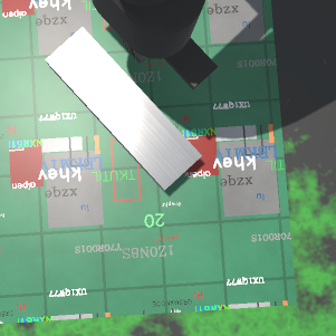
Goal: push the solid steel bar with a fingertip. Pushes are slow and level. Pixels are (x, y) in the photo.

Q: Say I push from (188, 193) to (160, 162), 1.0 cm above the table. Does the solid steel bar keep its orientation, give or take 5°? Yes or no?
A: Yes
